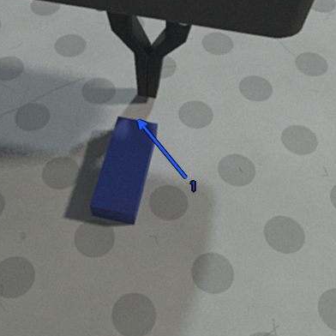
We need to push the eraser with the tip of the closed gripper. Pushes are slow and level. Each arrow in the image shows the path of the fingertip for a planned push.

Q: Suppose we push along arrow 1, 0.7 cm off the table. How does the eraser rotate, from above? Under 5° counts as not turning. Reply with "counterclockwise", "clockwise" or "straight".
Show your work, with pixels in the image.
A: The push goes from [185, 177] to [139, 121].
In the image, it goes mostly up.
The center of mass is at [125, 168].
The push's line passes right of the center of mass.
Pushing up, right of the center of mass, turns it counterclockwise.
Answer: counterclockwise
